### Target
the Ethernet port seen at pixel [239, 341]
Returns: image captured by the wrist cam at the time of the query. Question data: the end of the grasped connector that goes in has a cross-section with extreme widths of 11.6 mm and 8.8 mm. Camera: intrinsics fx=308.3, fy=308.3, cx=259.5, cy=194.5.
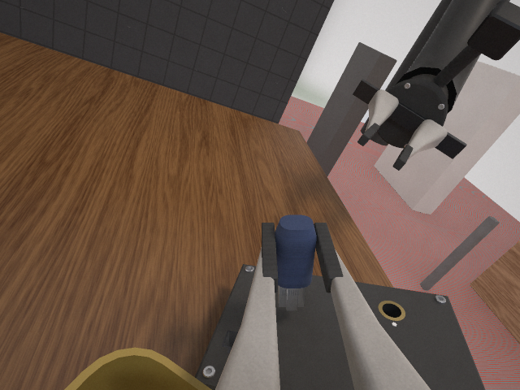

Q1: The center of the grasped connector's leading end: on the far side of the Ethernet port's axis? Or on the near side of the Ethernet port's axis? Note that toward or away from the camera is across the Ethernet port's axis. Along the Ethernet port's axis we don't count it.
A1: Far side
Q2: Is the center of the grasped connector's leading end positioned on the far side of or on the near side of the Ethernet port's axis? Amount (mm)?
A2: 15 mm to the far side
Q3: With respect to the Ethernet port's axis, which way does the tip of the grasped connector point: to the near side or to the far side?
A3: Far side
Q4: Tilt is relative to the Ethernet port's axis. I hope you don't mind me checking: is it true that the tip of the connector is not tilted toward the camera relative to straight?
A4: Yes
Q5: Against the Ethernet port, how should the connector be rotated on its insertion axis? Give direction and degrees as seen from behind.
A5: Clockwise 13°
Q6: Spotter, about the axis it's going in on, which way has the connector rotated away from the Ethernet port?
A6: Counterclockwise
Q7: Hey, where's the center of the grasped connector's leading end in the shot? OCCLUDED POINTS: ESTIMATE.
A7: (290, 301)
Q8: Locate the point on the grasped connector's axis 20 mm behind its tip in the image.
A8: (293, 269)
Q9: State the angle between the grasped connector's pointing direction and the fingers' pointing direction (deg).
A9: 90
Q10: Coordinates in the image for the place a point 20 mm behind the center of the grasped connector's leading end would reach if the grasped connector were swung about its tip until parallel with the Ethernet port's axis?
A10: (292, 268)
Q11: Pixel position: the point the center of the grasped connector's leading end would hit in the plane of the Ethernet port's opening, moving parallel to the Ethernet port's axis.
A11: (289, 314)
